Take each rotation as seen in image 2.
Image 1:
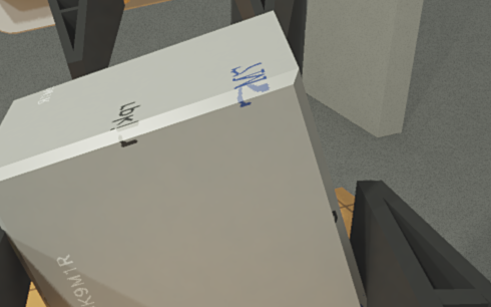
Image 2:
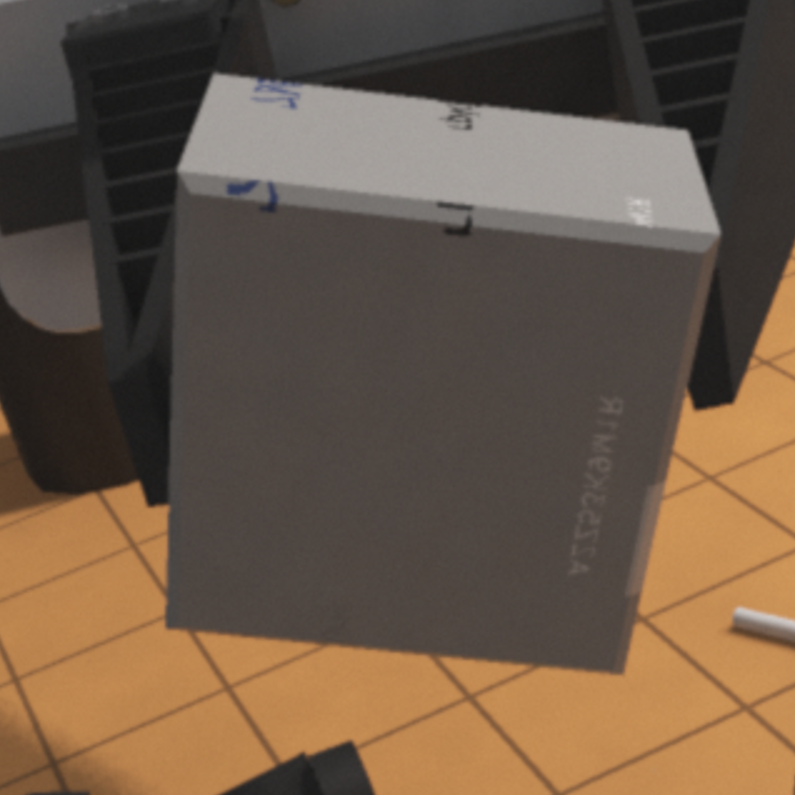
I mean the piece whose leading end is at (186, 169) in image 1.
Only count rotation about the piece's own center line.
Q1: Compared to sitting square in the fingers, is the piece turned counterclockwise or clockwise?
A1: clockwise
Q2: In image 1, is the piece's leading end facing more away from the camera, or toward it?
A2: away
